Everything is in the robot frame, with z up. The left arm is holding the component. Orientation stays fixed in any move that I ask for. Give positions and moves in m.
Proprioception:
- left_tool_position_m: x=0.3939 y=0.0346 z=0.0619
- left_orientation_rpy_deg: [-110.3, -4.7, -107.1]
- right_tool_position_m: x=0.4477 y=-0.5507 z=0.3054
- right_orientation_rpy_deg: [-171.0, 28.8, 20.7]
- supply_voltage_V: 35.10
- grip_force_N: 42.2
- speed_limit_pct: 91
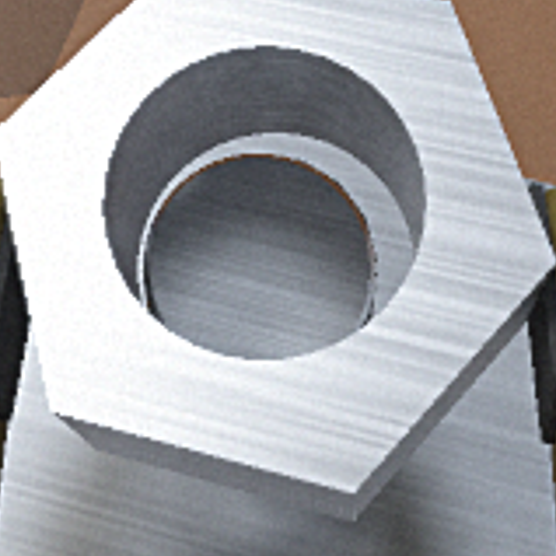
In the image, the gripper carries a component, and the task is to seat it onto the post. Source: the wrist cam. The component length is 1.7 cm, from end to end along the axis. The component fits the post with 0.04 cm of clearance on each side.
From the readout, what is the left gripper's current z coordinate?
0.0619
